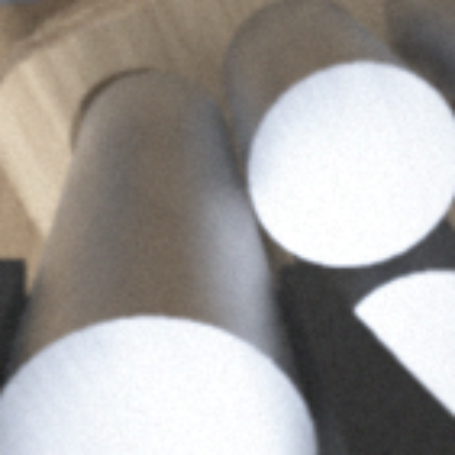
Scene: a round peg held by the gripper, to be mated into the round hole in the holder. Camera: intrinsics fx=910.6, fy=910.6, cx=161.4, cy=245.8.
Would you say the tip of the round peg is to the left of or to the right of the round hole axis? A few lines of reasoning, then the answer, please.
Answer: Leading end at (155, 146), round hole at (142, 140)
Gap along the axis ≈ 7.7 mm
Pushed straight in, it lands at (155, 135)
Its miss has a component of 12.5 px to the right
Scale that way ≈ 4.91 px/mm
Offset = 12.5 / 4.91 = 2.5 mm
Answer: Right

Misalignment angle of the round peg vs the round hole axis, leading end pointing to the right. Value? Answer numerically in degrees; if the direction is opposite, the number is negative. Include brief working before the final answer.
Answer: Leading end at (155, 146)
50 mm back along its center line: (153, 240)
If it were straight, that would be at (153, 251)
The difference has a component of 0.2 px to the right
At about 6.89 px/mm, that's 0.2 / 6.89 = 0.0 mm
Its rear end leans asin(0.0 / 50) = 0° that way
Answer: 0

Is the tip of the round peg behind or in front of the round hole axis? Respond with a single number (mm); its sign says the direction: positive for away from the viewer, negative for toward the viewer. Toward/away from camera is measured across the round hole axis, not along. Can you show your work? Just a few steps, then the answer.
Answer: Leading end at (155, 146), round hole at (142, 140)
Gap along the axis ≈ 7.7 mm
Pushed straight in, it lands at (155, 135)
Its miss has a component of 6.1 px toward the viewer
Scale that way ≈ 4.72 px/mm
Offset = 6.1 / 4.72 = 1.3 mm
Answer: -1.3

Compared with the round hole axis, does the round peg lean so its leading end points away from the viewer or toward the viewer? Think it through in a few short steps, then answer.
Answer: Leading end at (155, 146)
50 mm back along its center line: (153, 240)
If it were straight, that would be at (153, 251)
The difference has a component of 10.8 px toward the viewer
At about 6.3 px/mm, that's 10.8 / 6.3 = 1.7 mm
Its rear end leans asin(1.7 / 50) = 2° that way, so its leading end points away from the viewer
Answer: Away

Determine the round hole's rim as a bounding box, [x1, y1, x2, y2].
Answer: [69, 68, 215, 208]

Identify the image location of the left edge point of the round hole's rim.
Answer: (69, 137)

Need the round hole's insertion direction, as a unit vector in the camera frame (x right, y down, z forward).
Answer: [0.00, -0.40, 0.91]

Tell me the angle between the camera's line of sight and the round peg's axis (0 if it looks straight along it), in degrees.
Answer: 16°

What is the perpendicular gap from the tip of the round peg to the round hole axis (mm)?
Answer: 2.9 mm
